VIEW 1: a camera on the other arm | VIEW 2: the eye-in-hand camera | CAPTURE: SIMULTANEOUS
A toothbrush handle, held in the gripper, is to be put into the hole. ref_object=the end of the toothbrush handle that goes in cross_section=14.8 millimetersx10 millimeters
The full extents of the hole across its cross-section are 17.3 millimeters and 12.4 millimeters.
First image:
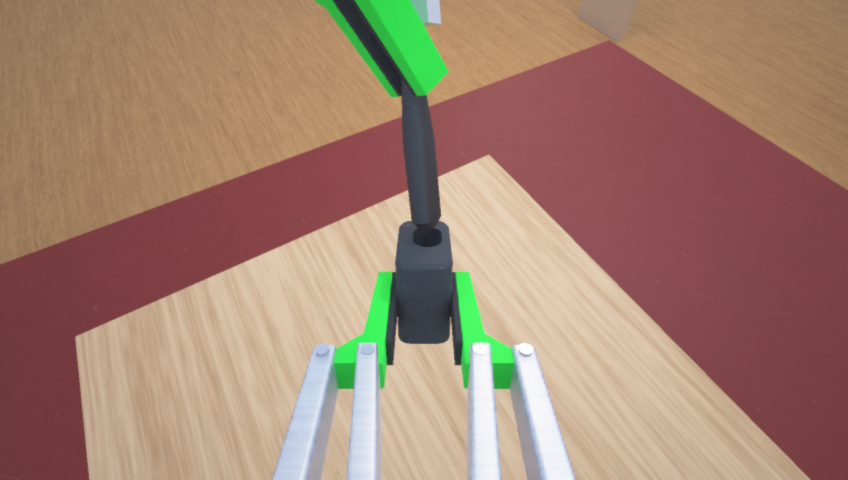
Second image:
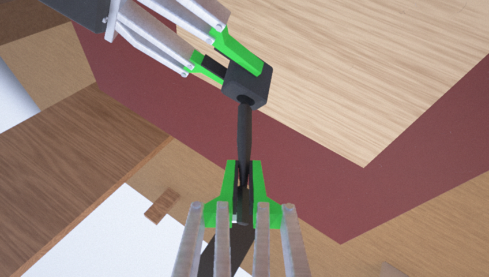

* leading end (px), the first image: (427, 227)
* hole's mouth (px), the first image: (427, 236)
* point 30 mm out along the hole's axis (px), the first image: (427, 168)
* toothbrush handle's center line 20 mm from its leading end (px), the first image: (422, 179)
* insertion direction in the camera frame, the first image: [0.00, 0.87, 0.49]
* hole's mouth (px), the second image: (245, 100)
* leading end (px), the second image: (245, 104)
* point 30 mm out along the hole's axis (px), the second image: (238, 130)
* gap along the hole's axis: 4.3 mm
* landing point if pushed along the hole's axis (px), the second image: (246, 100)
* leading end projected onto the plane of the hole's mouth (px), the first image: (427, 236)
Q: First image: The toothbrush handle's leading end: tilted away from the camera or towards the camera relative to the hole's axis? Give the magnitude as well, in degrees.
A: 8.7 deg towards
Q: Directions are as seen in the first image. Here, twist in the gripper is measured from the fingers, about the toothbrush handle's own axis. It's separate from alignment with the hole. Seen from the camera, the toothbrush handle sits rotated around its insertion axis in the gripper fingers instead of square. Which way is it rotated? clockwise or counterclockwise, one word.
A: counterclockwise
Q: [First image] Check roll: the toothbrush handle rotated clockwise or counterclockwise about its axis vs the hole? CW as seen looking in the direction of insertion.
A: clockwise
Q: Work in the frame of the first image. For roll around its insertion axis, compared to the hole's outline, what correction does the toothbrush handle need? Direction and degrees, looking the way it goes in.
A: Counterclockwise 29.3°
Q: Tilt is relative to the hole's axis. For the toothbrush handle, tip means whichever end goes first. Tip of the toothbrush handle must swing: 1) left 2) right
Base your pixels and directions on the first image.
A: 1
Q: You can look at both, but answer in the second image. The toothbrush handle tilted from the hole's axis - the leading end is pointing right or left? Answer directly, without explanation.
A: left
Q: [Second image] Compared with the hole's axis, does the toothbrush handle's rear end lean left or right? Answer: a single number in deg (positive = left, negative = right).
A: -10.3
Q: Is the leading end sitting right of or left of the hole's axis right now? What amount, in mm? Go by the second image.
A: 0.4 mm right
